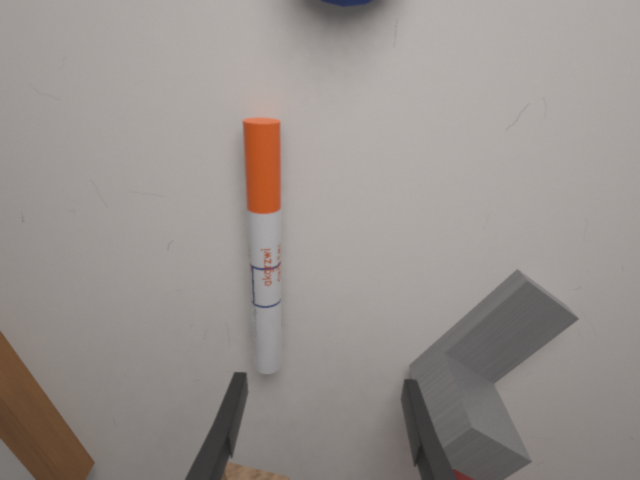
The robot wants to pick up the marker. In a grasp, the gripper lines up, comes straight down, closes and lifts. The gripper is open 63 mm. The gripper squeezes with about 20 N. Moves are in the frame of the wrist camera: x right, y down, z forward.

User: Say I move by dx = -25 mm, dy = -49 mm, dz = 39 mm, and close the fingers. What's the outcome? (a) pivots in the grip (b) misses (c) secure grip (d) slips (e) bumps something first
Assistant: c

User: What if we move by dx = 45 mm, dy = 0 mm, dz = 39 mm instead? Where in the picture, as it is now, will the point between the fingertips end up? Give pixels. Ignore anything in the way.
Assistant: (411, 356)

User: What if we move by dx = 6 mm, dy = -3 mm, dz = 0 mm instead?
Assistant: (339, 378)

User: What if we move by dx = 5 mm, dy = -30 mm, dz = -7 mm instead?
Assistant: (337, 315)

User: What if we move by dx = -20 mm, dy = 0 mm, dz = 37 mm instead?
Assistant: (284, 357)

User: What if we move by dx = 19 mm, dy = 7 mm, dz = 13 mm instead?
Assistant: (366, 389)

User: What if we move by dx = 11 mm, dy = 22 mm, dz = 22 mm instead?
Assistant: (348, 415)

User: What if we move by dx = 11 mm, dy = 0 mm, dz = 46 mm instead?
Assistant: (344, 352)

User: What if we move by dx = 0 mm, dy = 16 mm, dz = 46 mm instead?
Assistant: (323, 381)
